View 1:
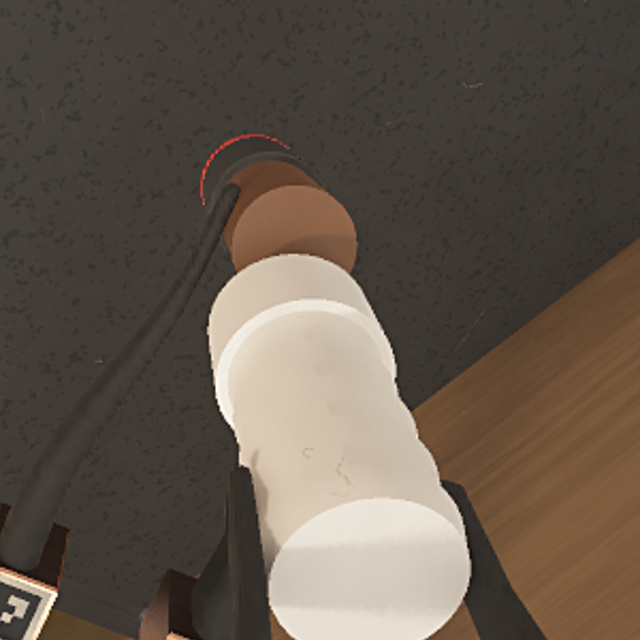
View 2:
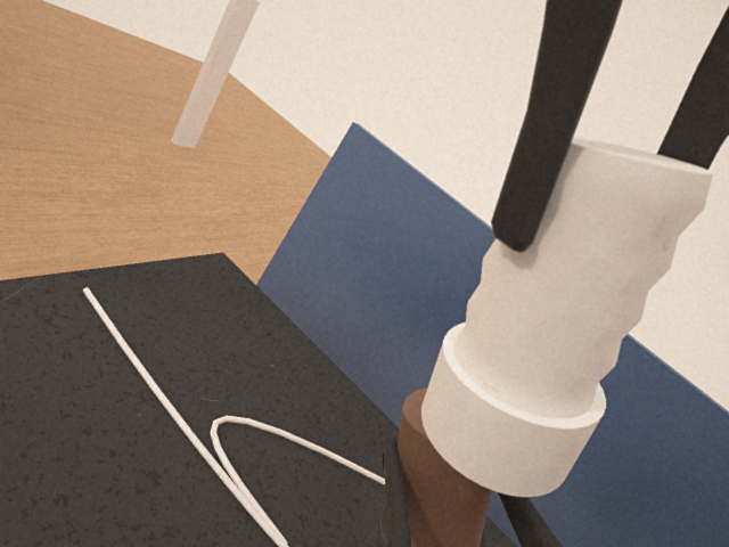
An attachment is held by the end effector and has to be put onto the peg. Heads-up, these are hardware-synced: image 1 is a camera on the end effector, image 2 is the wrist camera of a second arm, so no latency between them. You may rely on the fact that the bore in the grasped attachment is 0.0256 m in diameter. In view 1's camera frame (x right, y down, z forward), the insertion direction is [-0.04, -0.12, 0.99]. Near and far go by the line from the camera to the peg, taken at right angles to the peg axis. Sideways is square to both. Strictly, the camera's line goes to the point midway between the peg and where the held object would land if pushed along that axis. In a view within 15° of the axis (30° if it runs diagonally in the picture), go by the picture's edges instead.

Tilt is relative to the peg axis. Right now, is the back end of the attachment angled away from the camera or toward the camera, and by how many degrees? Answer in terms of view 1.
Away from the camera, 10 degrees

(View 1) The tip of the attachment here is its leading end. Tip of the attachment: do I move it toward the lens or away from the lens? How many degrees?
Away from the lens, 10°

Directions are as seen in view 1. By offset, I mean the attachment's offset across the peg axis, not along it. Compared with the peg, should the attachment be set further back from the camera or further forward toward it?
Further forward
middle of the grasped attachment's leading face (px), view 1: (288, 327)
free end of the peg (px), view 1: (294, 247)
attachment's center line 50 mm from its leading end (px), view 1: (355, 537)
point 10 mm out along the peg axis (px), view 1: (304, 261)
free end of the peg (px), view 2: (453, 414)
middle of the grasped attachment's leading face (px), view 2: (492, 430)
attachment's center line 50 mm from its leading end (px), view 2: (598, 193)
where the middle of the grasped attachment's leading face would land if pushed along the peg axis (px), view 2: (487, 453)
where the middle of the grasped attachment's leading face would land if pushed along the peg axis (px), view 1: (284, 316)

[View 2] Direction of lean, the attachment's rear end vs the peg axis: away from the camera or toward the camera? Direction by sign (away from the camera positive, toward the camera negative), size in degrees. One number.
-7
